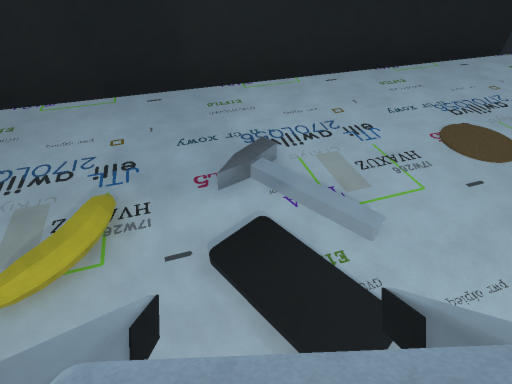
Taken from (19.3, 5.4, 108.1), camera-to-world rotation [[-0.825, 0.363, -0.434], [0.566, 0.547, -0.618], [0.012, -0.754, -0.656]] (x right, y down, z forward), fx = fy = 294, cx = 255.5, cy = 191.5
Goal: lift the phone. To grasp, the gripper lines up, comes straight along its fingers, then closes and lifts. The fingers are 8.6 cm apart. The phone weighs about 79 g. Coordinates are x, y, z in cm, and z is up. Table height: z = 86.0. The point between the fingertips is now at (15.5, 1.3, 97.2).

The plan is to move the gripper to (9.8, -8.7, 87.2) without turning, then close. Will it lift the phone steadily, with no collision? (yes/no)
no

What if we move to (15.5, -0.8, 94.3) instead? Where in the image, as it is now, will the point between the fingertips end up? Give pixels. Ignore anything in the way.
(243, 306)

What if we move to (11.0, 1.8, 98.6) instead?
(367, 246)

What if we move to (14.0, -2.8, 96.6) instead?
(246, 237)

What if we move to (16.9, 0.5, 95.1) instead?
(232, 337)

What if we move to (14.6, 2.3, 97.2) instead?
(306, 319)

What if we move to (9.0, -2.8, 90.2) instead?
(305, 265)

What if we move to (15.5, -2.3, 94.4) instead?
(227, 282)

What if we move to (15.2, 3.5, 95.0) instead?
(309, 380)
